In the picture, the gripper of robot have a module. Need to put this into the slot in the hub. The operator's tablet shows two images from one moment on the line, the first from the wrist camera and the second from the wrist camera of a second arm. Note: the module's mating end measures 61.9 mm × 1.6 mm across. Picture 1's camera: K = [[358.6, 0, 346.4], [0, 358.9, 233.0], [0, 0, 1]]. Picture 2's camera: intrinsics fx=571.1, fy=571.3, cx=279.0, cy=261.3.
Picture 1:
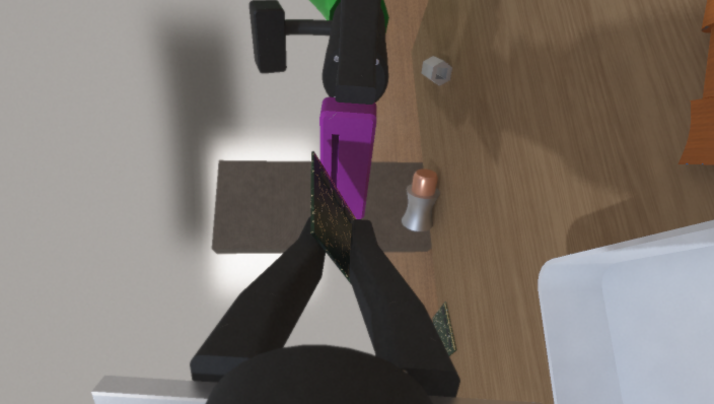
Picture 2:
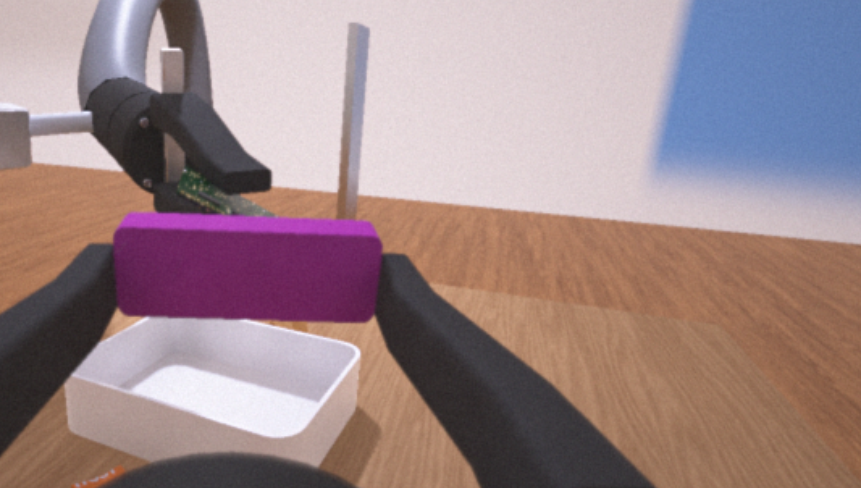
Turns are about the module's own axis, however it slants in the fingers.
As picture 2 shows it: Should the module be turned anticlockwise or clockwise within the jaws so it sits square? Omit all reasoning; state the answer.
Anticlockwise

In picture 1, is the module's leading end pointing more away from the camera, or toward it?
Away
